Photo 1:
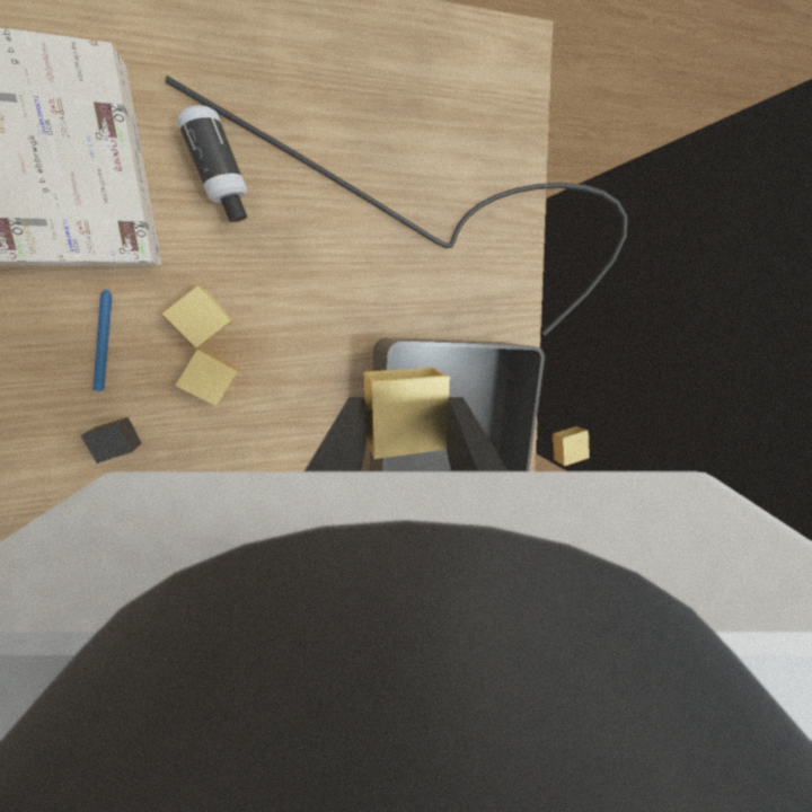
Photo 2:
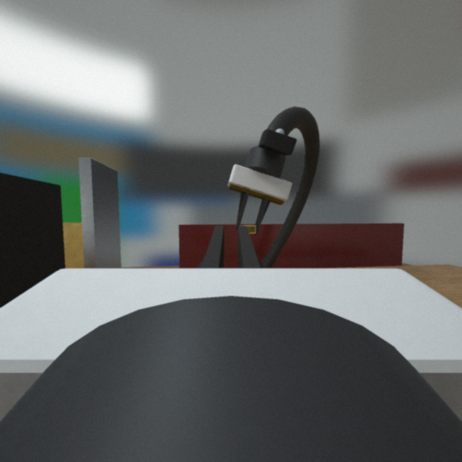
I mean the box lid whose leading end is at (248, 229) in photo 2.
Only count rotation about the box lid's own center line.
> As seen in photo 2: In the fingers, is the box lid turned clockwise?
no
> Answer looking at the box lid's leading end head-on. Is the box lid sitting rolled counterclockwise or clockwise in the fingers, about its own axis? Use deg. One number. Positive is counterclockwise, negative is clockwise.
17
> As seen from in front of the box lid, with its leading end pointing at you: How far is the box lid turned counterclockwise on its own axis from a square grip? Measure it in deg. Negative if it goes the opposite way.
17
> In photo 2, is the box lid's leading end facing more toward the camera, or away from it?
toward
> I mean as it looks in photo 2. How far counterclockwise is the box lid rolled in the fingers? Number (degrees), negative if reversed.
17
